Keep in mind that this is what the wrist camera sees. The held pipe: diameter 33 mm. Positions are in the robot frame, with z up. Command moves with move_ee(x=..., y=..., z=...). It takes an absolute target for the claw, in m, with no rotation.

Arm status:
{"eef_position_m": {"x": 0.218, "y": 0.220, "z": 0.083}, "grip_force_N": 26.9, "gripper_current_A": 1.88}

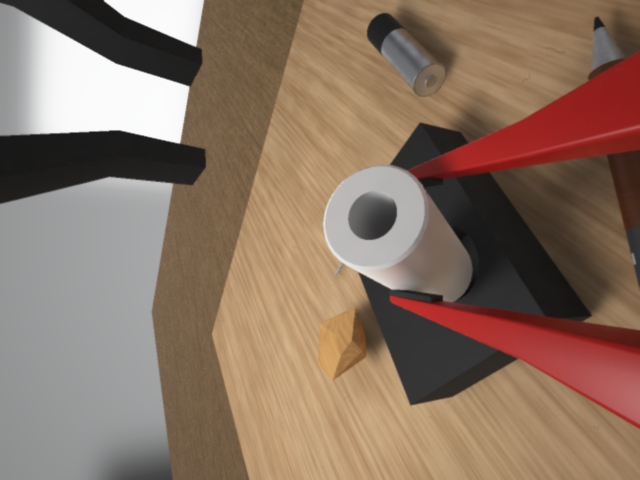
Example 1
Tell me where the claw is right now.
{"x": 0.218, "y": 0.220, "z": 0.083}
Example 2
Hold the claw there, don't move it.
move_ee(x=0.218, y=0.220, z=0.083)
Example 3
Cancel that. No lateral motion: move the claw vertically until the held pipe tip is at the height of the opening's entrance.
move_ee(x=0.218, y=0.220, z=0.072)
